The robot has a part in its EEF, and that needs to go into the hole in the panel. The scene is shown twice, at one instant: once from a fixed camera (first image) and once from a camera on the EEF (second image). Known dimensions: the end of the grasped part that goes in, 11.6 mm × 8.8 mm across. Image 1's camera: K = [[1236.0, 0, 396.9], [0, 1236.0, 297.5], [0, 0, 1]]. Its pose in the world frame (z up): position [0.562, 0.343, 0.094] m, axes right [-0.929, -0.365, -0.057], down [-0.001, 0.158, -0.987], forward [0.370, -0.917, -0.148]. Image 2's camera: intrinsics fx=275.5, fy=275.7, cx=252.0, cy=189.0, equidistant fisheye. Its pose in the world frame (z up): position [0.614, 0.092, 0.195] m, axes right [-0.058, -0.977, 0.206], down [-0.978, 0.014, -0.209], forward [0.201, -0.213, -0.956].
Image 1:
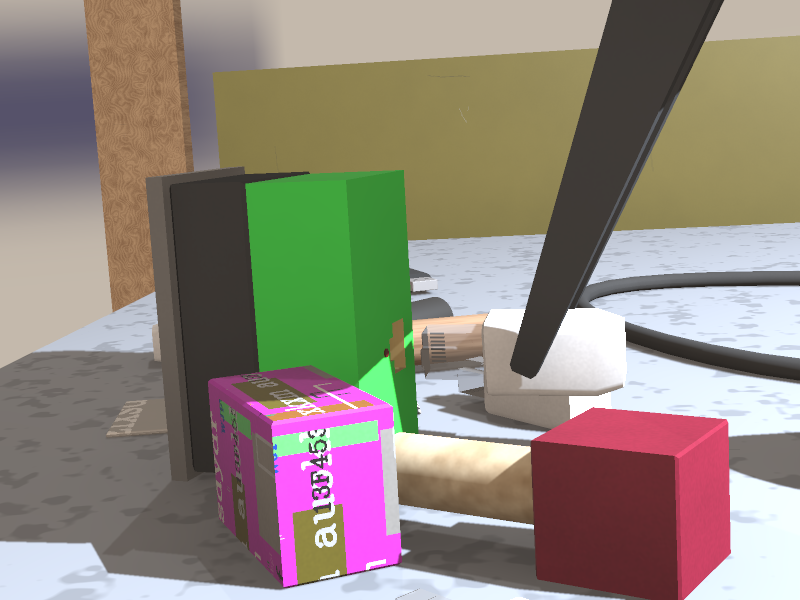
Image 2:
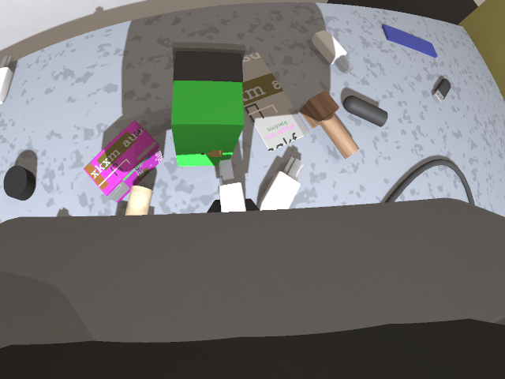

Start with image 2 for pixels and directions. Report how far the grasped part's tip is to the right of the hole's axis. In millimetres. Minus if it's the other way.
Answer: 5.2

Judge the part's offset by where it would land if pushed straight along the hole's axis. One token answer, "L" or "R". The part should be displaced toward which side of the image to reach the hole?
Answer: L

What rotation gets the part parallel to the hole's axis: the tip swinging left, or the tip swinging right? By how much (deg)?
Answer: 7° right

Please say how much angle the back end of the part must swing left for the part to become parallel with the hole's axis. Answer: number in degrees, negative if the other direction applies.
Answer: 7

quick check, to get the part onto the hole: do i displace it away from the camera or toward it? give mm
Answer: toward the camera, 3.1 mm

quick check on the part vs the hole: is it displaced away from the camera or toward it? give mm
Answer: away from the camera, 3.1 mm

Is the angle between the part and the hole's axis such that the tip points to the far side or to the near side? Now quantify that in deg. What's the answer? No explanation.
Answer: 1° to the near side

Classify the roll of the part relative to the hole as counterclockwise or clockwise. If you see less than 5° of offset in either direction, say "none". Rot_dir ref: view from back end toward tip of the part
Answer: Counterclockwise
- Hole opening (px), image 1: (399, 345)
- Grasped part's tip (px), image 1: (425, 351)
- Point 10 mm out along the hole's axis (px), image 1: (439, 346)
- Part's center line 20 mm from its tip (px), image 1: (509, 352)
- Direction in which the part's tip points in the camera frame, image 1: [-0.97, 0.01, 0.25]
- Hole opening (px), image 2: (216, 153)
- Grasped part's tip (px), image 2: (225, 162)
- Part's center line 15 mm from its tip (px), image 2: (229, 186)
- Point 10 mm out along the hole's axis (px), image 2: (217, 169)
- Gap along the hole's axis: 4.6 mm
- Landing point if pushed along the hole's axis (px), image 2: (225, 155)
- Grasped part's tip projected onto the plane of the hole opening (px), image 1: (408, 351)

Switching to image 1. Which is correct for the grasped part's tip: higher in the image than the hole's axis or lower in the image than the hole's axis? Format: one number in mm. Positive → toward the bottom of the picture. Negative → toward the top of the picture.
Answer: 1.3
